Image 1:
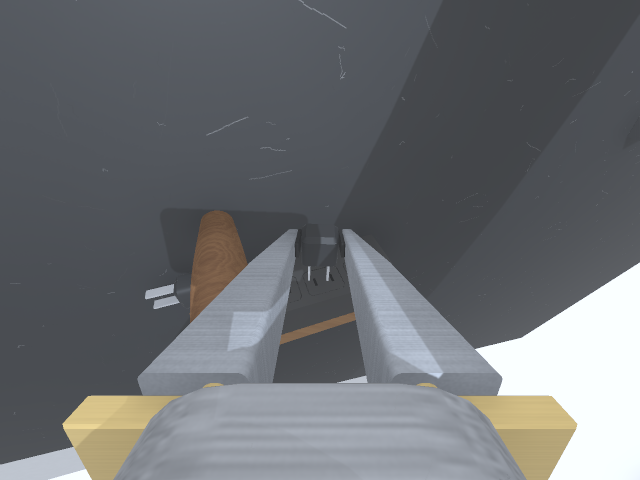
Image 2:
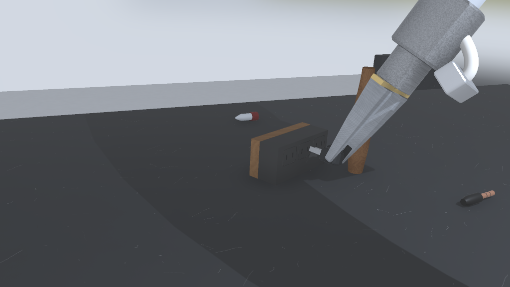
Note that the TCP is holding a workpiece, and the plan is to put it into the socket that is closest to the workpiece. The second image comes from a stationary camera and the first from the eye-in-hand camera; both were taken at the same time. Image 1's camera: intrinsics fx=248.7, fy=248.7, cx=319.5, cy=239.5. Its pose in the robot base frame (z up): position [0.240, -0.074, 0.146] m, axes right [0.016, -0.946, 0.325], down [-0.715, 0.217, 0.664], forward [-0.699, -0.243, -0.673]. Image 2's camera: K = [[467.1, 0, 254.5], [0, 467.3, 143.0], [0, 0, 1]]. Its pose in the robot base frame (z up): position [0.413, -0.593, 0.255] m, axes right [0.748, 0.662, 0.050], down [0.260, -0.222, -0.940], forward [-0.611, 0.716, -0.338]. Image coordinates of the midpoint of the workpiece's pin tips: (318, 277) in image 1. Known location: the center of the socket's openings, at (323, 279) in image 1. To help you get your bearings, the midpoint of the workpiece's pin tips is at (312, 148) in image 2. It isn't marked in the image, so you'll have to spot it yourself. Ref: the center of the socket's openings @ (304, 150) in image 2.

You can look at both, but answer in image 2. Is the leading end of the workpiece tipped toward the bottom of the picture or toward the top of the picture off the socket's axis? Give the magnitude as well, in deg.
up, 3 degrees
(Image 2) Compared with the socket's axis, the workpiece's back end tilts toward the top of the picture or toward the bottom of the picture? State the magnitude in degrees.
down, 3 degrees
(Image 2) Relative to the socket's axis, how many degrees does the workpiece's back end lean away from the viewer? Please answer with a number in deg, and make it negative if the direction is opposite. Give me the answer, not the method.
-1
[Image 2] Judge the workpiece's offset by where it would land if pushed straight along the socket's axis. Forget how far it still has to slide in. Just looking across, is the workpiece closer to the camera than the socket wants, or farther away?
farther away
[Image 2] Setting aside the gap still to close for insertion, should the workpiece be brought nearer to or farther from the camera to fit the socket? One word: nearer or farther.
nearer
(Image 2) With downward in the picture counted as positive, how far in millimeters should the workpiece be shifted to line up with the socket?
+4.6 mm
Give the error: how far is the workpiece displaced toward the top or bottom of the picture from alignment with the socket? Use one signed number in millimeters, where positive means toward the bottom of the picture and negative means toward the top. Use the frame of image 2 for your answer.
-4.6 mm
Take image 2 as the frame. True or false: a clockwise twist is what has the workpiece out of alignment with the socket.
True
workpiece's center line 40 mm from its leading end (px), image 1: (320, 233)
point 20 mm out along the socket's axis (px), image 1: (324, 262)
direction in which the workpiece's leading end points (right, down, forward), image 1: [-0.04, 0.75, 0.66]
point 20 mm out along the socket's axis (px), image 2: (317, 154)
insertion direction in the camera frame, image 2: [-0.75, -0.26, 0.61]
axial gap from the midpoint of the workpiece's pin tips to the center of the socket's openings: 8.1 mm
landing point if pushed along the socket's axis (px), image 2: (307, 147)
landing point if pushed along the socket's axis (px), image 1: (318, 284)
